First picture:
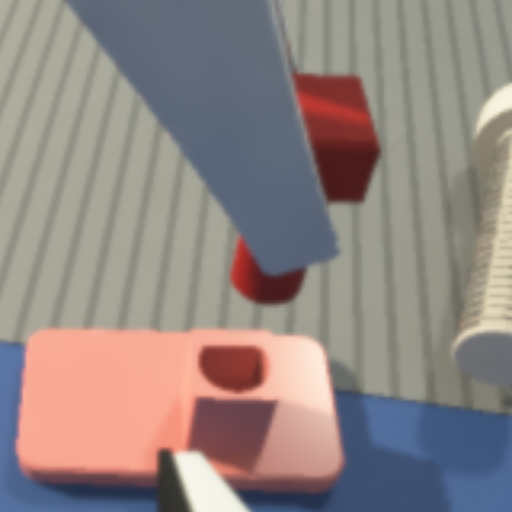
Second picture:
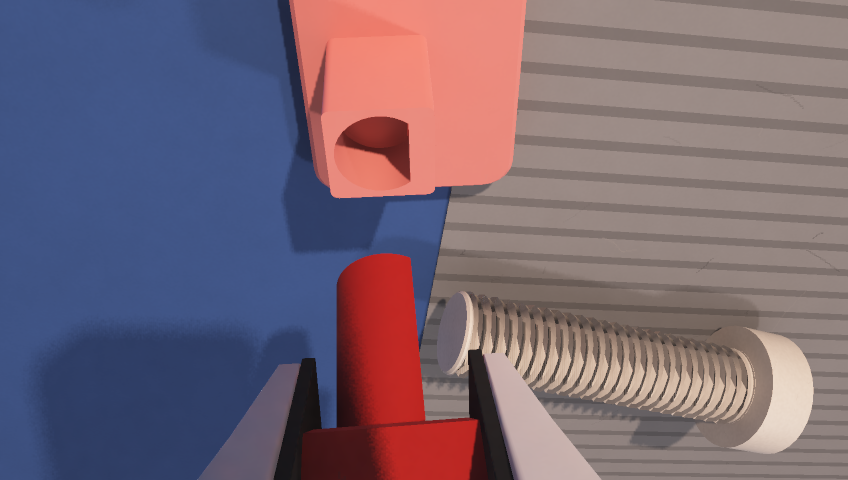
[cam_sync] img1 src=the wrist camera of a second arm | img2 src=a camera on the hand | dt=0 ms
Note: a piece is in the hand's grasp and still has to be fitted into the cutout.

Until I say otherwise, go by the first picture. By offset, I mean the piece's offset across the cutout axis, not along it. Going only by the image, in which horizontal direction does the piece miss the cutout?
Rightward
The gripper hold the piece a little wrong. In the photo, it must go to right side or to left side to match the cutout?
Left side
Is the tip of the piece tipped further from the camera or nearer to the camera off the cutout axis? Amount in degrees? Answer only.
nearer, 2°
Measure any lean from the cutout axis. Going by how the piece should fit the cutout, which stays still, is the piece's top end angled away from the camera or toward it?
The top end is angled 2 degrees away from the camera.
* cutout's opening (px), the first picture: (234, 363)
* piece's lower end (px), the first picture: (266, 279)
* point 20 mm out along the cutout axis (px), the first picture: (248, 300)
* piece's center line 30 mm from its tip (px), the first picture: (300, 149)
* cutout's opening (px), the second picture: (380, 155)
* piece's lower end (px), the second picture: (384, 286)
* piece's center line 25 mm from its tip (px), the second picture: (393, 451)
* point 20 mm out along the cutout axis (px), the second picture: (382, 242)
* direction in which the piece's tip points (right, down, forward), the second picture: [-0.08, -0.71, 0.70]
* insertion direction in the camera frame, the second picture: [-0.05, -0.70, 0.72]
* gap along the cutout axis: 26.1 mm
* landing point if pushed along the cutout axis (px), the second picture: (381, 166)
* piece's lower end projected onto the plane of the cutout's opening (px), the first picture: (245, 363)
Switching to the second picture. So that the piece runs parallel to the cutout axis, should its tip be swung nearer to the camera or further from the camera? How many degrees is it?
further, 1°
